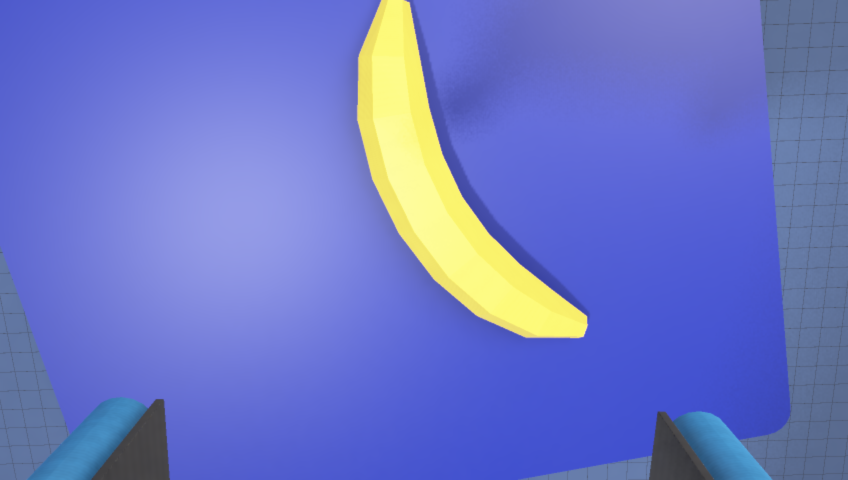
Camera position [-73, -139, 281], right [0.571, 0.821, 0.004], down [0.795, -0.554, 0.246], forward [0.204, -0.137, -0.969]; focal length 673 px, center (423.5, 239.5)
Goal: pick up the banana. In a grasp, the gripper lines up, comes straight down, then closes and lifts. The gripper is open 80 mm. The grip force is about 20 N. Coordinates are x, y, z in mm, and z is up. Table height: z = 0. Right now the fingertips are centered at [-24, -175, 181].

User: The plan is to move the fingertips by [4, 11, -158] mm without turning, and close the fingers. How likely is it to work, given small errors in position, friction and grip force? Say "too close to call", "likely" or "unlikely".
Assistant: unlikely

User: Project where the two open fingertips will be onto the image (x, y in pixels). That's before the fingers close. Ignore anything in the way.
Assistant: [342, 216] and [546, 222]

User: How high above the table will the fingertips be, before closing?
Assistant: 23 mm

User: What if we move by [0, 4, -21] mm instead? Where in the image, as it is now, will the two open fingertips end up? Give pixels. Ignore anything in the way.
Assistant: [221, 372] and [631, 383]

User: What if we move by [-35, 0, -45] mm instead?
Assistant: [138, 211] and [503, 221]

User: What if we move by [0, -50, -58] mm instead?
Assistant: [100, 419] and [410, 427]

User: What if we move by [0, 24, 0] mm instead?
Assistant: [283, 362] and [781, 374]

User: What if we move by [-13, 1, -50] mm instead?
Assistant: [212, 279] and [554, 288]
